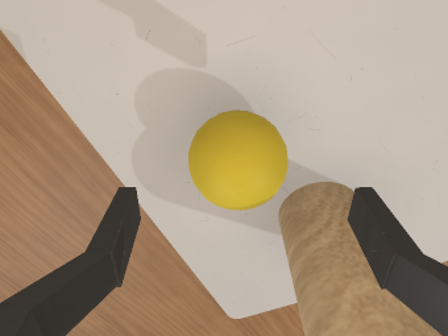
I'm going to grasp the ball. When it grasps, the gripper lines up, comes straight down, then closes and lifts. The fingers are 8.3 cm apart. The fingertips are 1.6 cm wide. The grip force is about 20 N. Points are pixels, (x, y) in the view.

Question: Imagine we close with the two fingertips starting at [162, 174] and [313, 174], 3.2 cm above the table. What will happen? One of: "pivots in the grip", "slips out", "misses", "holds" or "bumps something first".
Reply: holds
